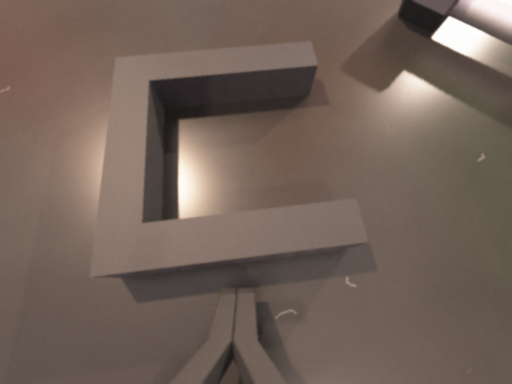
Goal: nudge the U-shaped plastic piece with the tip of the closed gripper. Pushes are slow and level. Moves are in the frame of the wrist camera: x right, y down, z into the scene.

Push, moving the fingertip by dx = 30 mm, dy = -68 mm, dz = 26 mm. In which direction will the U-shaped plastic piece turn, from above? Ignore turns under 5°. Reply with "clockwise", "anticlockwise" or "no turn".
anticlockwise
